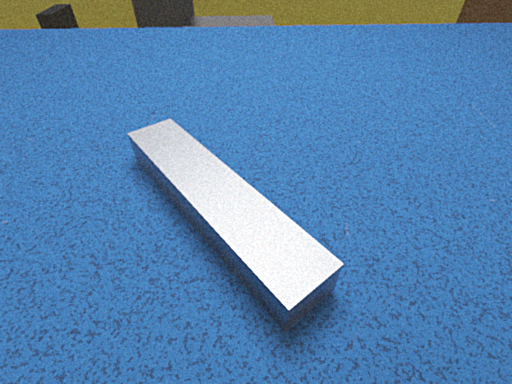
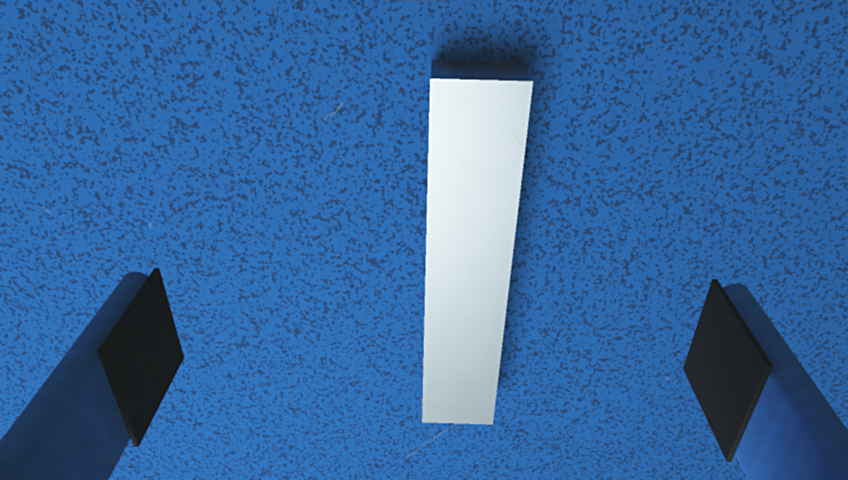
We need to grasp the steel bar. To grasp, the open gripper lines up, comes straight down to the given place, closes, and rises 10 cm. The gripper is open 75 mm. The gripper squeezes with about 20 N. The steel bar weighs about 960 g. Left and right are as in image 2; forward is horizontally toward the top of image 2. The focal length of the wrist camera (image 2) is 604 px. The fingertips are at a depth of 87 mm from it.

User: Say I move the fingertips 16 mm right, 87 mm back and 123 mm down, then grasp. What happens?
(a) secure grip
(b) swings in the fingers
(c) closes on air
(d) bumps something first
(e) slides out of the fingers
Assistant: c
